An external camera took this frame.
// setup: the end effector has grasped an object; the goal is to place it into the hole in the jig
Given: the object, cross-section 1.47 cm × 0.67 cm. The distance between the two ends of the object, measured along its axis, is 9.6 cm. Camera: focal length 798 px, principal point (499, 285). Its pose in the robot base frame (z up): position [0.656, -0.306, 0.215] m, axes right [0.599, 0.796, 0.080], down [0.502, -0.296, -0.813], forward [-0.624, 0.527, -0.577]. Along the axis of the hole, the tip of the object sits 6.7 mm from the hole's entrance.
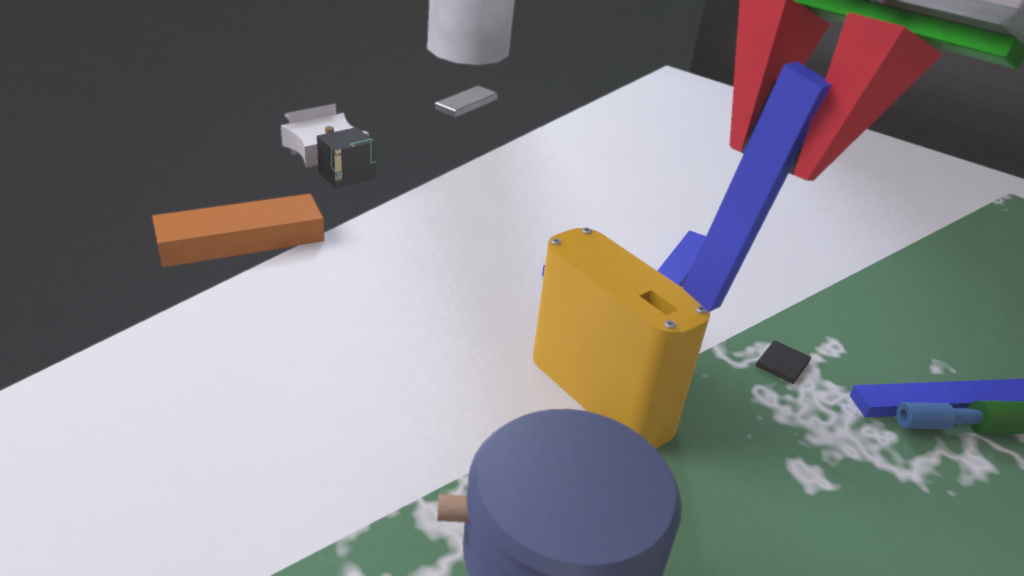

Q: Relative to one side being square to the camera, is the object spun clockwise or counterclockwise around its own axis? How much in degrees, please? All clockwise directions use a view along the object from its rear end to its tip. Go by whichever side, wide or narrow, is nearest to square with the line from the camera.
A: clockwise, 26.9°
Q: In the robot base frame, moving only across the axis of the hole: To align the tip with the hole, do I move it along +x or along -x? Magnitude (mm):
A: -x, 12 mm
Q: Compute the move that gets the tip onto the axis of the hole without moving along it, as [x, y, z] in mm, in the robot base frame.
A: [-12.1, -9.3, 0.0]
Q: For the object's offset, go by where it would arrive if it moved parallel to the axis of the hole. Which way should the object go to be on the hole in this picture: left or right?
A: left
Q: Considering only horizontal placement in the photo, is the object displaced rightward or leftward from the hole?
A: It's displaced rightward.
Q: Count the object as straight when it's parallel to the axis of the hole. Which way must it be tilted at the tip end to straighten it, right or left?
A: right
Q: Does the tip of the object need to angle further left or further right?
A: Further right
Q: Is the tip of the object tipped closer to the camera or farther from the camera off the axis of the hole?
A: farther
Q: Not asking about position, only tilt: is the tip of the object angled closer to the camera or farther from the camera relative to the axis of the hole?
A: farther
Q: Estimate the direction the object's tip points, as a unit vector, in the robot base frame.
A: [-0.16, 0.00, -0.99]
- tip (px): (701, 297)
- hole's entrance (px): (658, 302)
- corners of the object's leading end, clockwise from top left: (682, 288), (693, 283), (720, 306), (709, 312)
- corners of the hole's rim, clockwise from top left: (638, 295), (651, 290), (679, 309), (666, 315)
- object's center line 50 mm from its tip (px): (750, 194)
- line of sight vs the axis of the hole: 55.4°
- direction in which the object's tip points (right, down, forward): [-0.18, 0.72, 0.67]
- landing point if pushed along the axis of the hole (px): (697, 311)
